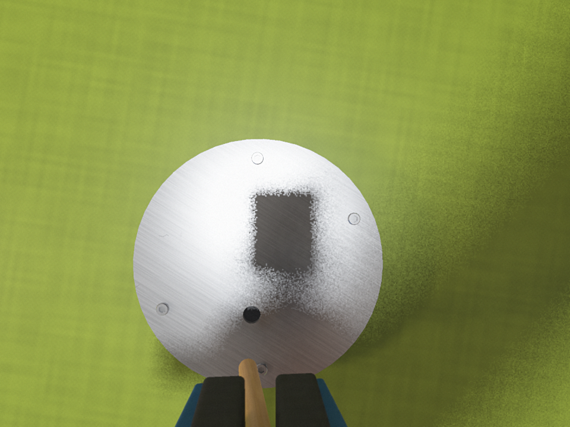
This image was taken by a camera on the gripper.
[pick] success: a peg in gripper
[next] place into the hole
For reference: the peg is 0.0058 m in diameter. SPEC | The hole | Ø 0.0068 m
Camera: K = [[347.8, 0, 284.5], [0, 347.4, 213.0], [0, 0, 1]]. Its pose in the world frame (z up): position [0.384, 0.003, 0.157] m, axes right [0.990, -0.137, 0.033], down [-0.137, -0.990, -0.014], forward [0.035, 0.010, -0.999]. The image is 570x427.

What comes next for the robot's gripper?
Swing the peg's back end 7° left and 5° away from the camera, pivoting on its tip. Move the peg 2.2 mm left and 9.7 mm towards the camera. Then guide it straight in.
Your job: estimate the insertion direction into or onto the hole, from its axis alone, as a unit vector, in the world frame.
[0.00, 0.00, -1.00]
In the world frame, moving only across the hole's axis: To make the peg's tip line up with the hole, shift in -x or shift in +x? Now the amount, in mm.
+x, 1.1 mm
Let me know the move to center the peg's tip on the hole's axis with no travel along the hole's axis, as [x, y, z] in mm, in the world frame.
[1.1, 9.9, 0.0]
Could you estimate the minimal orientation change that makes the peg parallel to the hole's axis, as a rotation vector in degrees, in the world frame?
[2, -8, 0]
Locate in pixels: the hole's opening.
(251, 314)
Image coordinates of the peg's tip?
(247, 367)
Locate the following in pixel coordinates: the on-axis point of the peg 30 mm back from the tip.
(255, 415)
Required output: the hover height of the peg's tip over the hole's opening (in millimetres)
24.3 mm
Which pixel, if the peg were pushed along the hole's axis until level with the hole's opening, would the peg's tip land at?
(252, 340)
